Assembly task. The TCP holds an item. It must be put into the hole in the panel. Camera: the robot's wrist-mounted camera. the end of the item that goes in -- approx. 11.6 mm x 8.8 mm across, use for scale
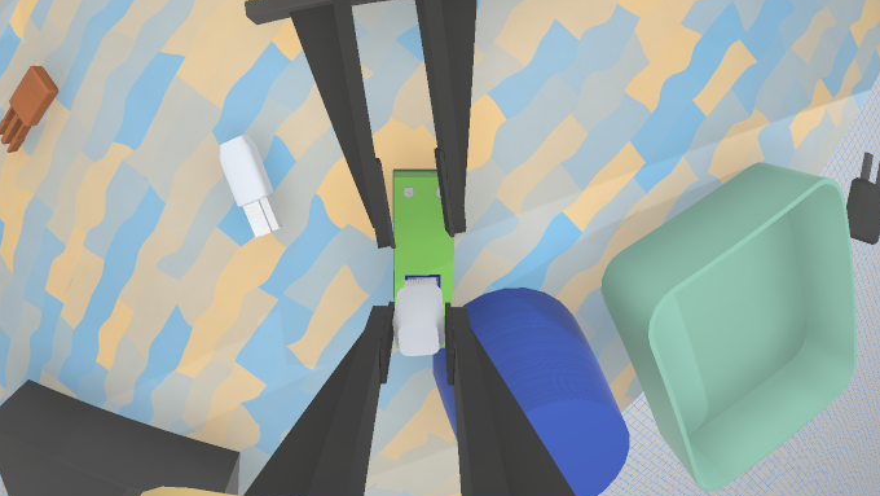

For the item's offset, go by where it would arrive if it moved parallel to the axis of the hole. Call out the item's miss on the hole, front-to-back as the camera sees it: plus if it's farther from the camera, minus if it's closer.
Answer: -4 mm
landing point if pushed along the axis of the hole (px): (419, 276)
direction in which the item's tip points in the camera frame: [-0.01, -0.35, 0.94]

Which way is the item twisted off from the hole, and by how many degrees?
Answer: Counterclockwise, 6.4°

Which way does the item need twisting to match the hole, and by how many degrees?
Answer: Clockwise, 6.4°
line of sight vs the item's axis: 20.9°
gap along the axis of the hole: 12 mm
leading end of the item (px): (421, 287)
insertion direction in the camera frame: [-0.08, -0.35, 0.93]
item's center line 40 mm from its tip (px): (418, 336)

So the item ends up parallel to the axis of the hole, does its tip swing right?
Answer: no
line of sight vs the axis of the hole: 20.9°
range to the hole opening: 18.6 cm
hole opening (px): (422, 285)
